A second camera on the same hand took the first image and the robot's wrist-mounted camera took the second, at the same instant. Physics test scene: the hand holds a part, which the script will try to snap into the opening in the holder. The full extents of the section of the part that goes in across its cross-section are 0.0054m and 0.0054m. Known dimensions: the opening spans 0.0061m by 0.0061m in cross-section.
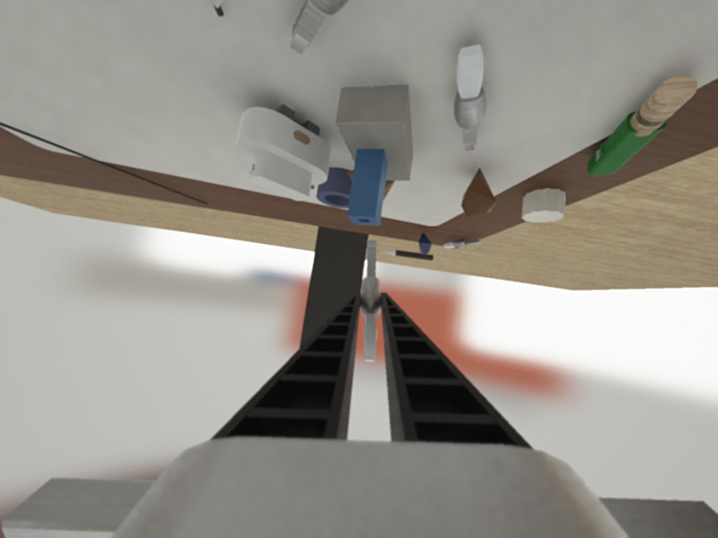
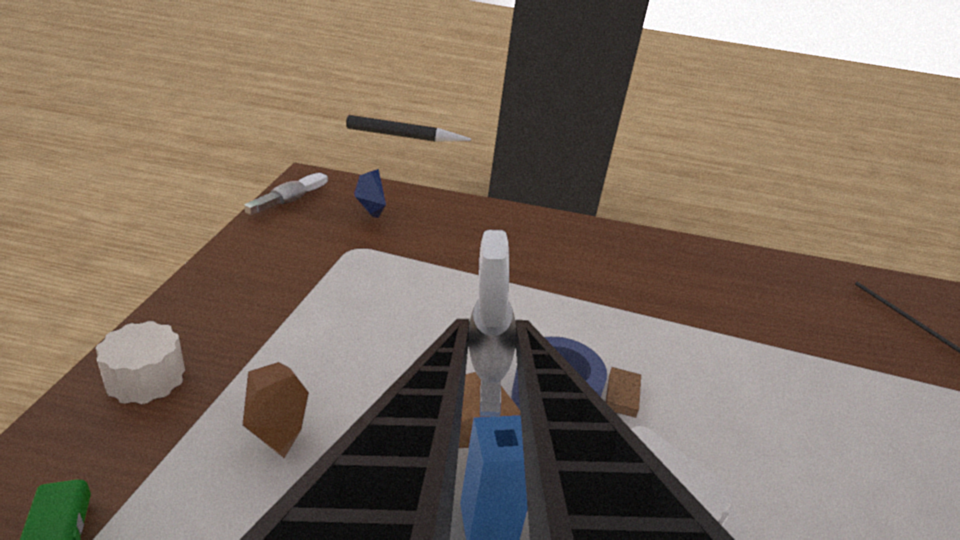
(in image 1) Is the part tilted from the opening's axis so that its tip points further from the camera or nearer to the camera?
Further
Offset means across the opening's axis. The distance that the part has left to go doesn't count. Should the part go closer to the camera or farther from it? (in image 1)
Farther
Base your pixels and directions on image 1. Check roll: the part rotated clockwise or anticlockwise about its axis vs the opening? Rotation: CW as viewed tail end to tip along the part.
Clockwise
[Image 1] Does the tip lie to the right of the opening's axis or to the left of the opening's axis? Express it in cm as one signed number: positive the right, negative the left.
0.6
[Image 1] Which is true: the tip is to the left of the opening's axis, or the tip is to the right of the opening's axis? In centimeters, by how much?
Right, 0.6 cm
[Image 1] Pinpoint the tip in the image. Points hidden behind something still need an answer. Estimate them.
(371, 242)
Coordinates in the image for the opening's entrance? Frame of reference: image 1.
(364, 220)
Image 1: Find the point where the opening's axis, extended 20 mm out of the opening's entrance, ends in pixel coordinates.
(359, 254)
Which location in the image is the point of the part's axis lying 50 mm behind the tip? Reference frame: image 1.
(370, 329)
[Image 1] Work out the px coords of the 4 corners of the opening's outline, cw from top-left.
(357, 218), (368, 219), (370, 222), (360, 222)
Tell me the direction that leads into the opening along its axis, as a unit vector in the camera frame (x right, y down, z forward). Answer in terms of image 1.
[0.13, -0.98, 0.11]
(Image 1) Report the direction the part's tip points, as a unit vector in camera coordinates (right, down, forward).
[0.03, -0.92, 0.38]
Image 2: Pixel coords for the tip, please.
(490, 408)
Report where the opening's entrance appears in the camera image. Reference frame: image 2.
(506, 437)
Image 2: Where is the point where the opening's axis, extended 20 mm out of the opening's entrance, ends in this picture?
(516, 386)
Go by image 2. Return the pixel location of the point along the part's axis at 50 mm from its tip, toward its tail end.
(493, 293)
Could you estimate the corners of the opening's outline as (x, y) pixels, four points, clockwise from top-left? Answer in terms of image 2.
(493, 429), (514, 428), (518, 445), (497, 446)
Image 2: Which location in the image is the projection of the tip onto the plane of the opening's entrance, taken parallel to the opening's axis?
(484, 439)
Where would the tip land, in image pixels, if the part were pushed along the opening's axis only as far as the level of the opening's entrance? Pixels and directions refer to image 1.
(374, 221)
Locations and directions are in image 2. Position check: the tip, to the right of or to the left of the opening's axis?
Left
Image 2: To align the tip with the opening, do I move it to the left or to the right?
Right
